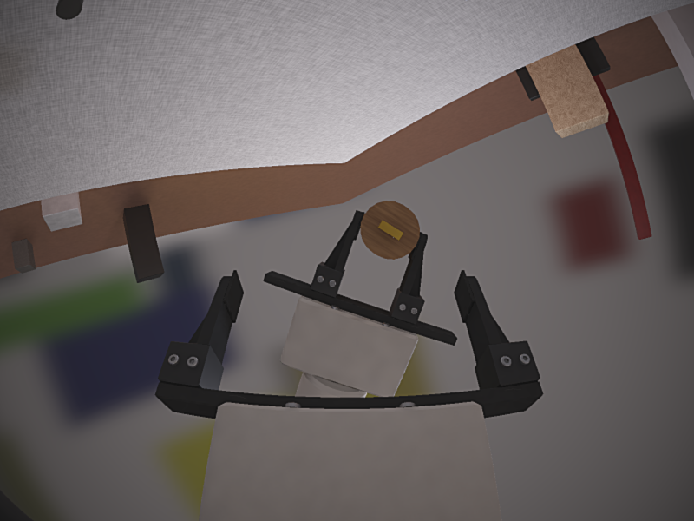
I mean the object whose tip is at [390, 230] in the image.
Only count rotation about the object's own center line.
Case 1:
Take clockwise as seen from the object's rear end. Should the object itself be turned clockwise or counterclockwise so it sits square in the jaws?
clockwise
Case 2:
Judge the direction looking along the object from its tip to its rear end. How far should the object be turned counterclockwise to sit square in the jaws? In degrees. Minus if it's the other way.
+12.3
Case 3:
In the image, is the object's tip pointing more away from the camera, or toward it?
toward
